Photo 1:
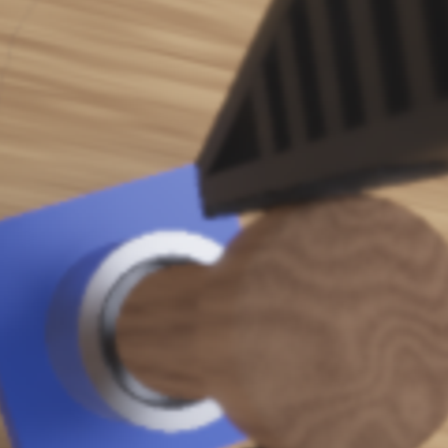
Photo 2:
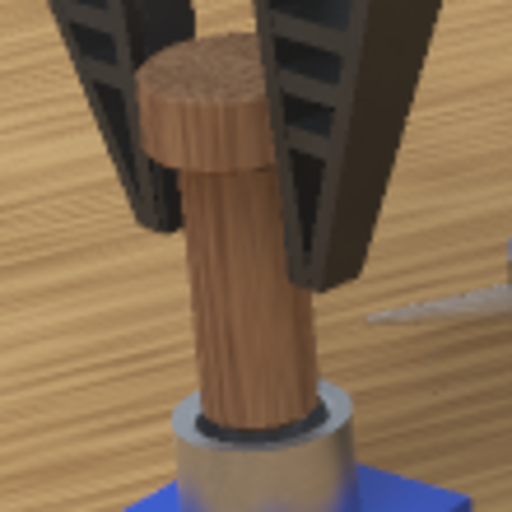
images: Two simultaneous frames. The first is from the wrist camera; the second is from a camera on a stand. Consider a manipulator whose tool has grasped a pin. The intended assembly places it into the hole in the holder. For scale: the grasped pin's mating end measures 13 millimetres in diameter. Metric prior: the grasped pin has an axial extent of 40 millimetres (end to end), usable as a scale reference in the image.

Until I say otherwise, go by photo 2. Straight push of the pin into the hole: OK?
Yes. It's lined up and straight, so slide it straight in.
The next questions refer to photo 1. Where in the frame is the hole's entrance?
(173, 331)
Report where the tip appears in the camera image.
(174, 331)
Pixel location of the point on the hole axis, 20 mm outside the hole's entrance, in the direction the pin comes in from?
(253, 331)
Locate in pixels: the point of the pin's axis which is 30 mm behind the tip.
(303, 331)
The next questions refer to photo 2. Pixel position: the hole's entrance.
(261, 412)
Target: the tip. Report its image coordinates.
(261, 411)
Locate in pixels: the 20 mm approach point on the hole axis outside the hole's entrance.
(246, 243)
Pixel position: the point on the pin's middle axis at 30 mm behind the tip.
(238, 154)
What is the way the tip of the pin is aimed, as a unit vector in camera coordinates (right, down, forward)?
[0.11, 0.86, 0.50]
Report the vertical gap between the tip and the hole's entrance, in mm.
0.2 mm
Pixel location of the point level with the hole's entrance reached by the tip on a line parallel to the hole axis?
(261, 412)
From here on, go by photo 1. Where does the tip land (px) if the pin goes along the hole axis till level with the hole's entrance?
(173, 331)
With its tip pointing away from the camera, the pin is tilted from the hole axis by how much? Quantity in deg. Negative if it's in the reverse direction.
0
